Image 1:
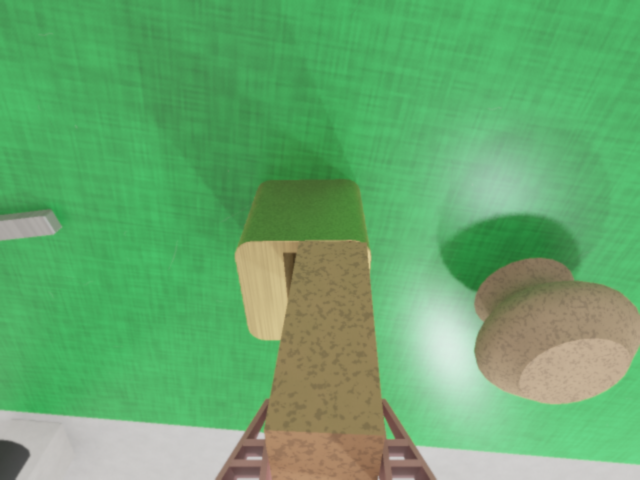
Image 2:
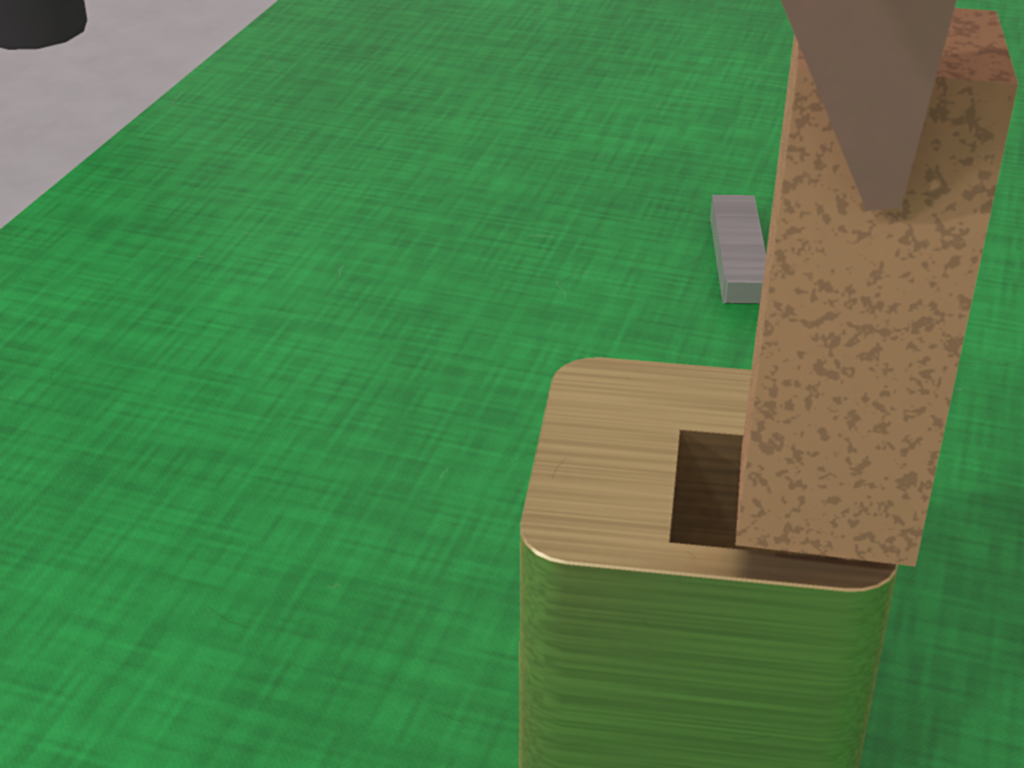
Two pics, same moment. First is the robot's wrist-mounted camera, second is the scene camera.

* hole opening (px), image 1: (319, 279)
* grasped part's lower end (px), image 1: (332, 268)
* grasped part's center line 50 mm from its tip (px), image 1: (328, 357)
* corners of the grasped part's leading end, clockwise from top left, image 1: (298, 240), (366, 242), (362, 293), (301, 292)
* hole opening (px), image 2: (766, 491)
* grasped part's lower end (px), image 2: (824, 502)
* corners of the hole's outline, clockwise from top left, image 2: (679, 429), (855, 445), (862, 561), (668, 542)
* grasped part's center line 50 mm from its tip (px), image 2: (866, 249)
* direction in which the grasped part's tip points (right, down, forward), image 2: [-0.02, 0.84, 0.54]
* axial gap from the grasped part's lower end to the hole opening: 4 mm
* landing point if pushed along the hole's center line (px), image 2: (821, 518)
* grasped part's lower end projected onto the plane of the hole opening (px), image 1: (332, 263)
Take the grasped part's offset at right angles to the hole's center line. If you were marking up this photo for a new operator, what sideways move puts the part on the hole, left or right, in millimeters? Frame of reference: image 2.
Left, 10 mm
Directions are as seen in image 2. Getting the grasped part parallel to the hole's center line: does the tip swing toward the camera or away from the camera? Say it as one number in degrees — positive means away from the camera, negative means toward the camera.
2
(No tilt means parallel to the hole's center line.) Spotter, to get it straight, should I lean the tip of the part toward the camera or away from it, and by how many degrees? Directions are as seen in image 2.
Away from the camera, 2°
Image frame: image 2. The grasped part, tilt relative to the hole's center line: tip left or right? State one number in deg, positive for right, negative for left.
-1
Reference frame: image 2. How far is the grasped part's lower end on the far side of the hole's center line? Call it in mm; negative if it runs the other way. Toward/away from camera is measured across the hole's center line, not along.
-5
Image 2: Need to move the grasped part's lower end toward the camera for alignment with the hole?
no
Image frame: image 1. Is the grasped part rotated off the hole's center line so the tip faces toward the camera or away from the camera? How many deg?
away, 1°
